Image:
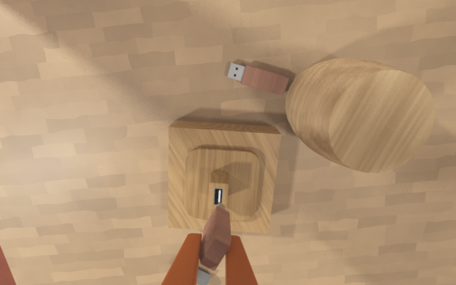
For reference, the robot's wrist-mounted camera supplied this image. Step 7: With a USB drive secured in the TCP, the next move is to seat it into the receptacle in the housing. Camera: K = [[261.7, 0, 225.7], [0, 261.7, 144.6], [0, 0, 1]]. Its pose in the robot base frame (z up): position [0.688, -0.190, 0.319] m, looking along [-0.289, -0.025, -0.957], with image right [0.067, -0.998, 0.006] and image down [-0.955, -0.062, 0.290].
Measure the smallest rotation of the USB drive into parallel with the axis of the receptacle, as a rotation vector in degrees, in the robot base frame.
[0, -9, 0]
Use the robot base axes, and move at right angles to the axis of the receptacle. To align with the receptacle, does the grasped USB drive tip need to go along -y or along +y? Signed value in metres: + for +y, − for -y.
-0.0002
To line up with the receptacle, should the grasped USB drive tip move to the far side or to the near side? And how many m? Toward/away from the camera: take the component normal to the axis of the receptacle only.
far side, 0.0050 m
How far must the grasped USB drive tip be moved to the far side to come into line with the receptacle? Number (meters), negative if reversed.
0.0050
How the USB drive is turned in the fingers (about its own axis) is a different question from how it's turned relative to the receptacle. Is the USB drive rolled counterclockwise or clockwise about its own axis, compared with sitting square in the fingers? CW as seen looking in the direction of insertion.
clockwise
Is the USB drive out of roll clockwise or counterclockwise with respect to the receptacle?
clockwise
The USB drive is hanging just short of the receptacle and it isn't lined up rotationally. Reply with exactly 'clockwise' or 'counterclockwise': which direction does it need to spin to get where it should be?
counterclockwise
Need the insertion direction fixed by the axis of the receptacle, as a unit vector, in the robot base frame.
[0.00, 0.00, -1.00]
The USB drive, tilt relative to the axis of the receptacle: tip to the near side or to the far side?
far side
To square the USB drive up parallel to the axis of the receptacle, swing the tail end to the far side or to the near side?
far side
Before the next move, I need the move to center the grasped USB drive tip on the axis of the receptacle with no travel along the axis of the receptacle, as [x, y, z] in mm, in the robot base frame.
[-5.0, -0.2, 0.0]
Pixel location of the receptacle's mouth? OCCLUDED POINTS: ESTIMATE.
(218, 196)
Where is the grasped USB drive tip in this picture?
(217, 211)
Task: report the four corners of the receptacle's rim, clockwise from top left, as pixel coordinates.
(215, 188), (222, 189), (221, 204), (214, 204)
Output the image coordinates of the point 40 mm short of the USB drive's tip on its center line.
(215, 245)
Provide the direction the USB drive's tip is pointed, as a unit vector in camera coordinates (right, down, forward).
[-0.01, -0.14, 0.99]
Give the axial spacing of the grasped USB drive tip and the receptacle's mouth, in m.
0.0287 m
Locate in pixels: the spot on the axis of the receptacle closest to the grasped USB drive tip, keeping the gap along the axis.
(217, 218)
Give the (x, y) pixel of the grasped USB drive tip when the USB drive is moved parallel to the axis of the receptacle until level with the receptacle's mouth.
(218, 190)
